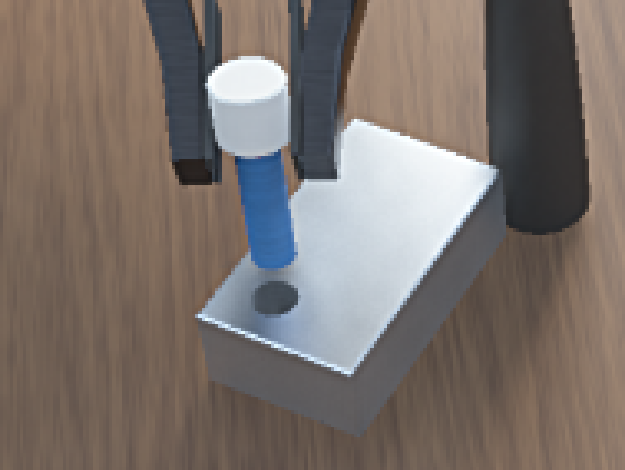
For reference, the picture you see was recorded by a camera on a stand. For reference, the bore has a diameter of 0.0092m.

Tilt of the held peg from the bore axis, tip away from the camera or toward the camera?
toward

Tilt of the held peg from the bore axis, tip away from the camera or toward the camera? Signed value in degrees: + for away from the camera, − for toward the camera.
-7

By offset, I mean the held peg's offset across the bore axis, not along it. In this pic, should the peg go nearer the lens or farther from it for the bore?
Nearer

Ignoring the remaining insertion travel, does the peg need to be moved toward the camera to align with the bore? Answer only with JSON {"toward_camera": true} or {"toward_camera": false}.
{"toward_camera": true}
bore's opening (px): [274, 298]
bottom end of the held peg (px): [274, 255]
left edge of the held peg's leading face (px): [251, 258]
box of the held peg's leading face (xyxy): [251, 240, 296, 269]
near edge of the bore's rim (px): [277, 315]
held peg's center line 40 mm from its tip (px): [247, 88]
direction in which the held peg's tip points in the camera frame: [0.02, 0.71, 0.71]
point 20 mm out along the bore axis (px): [261, 226]
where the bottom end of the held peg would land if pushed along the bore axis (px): [275, 265]
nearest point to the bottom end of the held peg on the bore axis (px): [272, 287]
